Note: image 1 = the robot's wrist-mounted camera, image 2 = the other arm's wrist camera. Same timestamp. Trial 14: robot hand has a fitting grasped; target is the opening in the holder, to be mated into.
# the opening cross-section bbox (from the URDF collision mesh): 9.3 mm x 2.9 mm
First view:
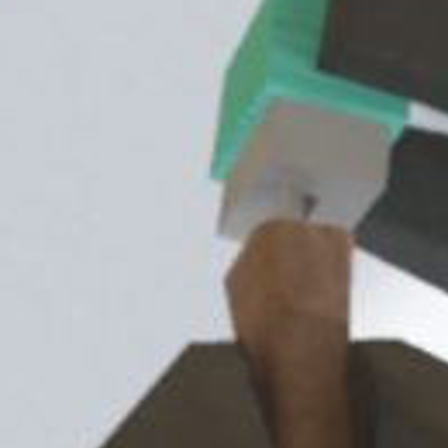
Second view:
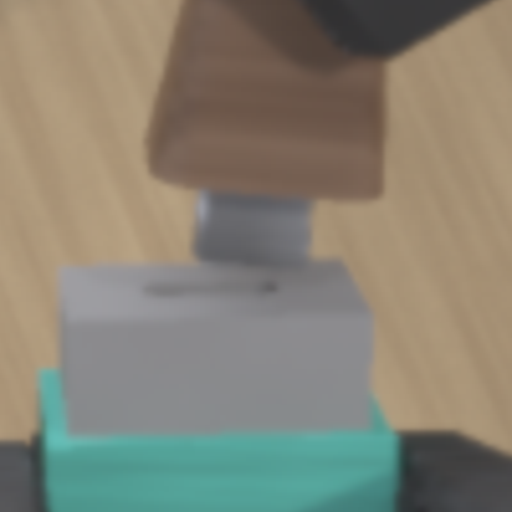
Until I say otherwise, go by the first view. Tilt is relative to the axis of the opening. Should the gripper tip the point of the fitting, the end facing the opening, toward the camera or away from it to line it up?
Toward the camera
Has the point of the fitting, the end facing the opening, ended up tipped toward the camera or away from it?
Away from it
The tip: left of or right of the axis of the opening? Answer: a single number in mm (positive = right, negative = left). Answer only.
-1.6
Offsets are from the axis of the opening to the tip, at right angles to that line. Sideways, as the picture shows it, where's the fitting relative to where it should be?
Too far left
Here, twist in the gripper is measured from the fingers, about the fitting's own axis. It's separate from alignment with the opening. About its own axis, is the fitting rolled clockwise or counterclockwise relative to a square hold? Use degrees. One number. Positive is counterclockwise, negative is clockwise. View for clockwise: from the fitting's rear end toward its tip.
-15
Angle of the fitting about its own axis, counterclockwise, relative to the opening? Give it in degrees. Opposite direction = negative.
-1
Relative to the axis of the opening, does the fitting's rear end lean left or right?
Right
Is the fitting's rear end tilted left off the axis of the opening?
No
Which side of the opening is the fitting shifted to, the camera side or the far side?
The camera side, 3.4 mm.
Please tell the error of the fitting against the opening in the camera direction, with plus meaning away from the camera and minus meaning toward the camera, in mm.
-3.4 mm
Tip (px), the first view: (283, 206)
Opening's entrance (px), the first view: (297, 212)
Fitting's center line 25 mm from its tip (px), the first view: (297, 410)
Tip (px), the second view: (248, 260)
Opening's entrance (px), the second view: (209, 288)
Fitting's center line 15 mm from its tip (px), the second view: (278, 51)
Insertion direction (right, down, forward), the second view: [0.03, 0.95, 0.31]
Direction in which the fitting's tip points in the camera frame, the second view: [-0.08, 0.90, 0.43]
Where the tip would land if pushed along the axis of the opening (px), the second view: (248, 278)
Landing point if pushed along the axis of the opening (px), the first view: (284, 196)
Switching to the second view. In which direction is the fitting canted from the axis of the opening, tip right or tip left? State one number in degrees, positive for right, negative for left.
-7
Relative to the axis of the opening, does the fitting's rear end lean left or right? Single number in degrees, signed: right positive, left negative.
7
